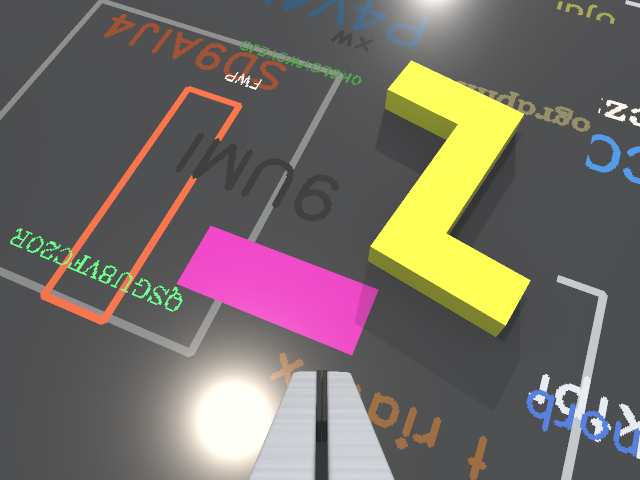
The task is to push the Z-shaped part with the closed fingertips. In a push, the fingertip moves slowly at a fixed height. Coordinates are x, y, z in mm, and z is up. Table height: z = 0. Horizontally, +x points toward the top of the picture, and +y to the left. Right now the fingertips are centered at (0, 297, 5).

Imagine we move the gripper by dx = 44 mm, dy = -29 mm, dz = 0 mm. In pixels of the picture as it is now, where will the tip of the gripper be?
(413, 241)

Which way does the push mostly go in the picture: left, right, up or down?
up

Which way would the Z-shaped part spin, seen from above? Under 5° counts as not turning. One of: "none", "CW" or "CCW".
none
